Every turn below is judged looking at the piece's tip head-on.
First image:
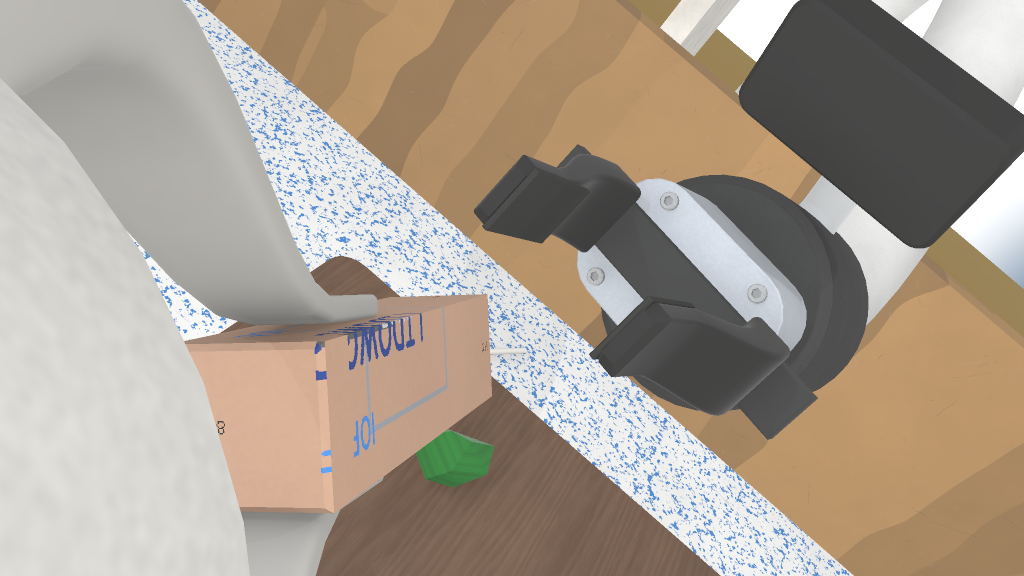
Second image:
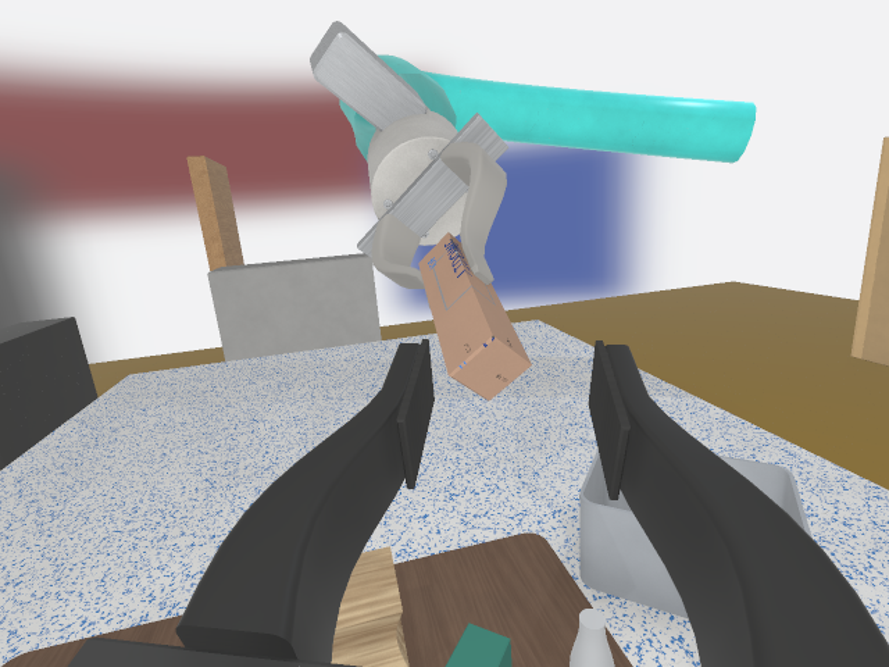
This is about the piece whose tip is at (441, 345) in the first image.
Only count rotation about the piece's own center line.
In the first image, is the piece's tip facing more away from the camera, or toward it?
Away
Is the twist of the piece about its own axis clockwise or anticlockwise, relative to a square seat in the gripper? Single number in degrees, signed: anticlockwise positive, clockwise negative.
0
